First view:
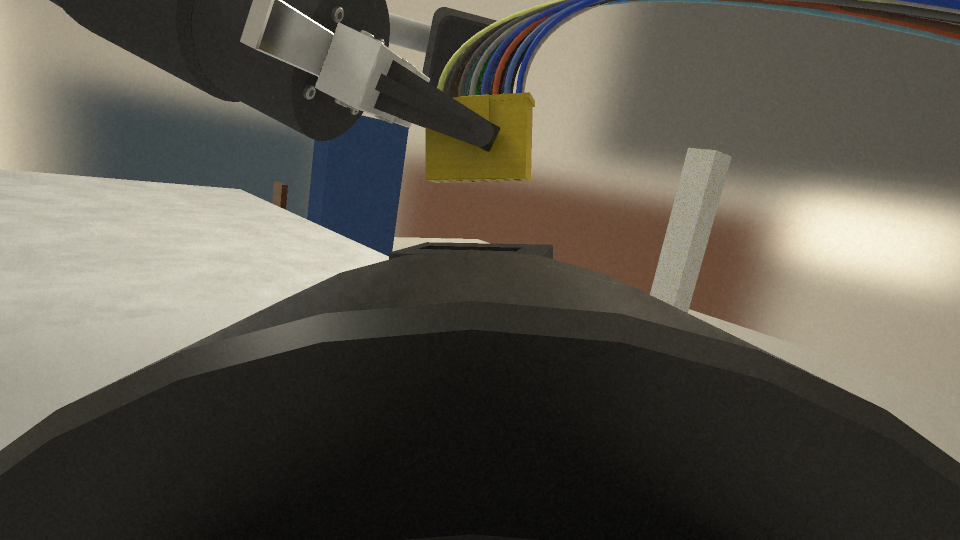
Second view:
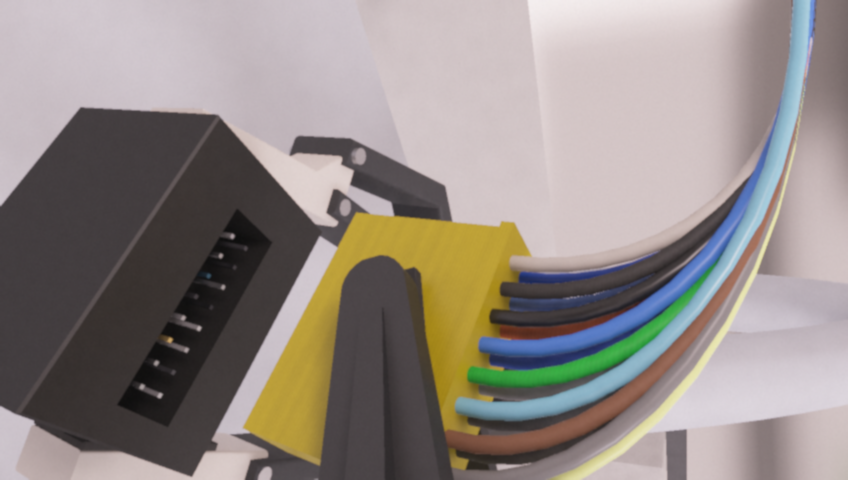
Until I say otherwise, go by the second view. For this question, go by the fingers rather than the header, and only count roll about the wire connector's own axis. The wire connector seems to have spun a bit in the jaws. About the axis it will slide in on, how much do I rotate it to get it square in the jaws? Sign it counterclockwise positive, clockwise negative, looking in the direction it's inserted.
3.5°
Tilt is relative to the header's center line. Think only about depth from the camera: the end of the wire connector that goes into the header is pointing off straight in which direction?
Away from the camera
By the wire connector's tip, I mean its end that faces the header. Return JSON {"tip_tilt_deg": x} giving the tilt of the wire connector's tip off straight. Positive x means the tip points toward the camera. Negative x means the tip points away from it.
{"tip_tilt_deg": -4.1}
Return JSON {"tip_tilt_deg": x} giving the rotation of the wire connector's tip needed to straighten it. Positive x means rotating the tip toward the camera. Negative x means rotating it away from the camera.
{"tip_tilt_deg": 4.1}
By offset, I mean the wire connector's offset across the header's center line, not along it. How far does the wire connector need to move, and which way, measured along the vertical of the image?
3.2 mm toward the bottom
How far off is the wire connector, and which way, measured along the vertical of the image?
3.2 mm toward the top
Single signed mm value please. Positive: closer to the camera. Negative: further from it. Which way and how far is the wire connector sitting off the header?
-0.9
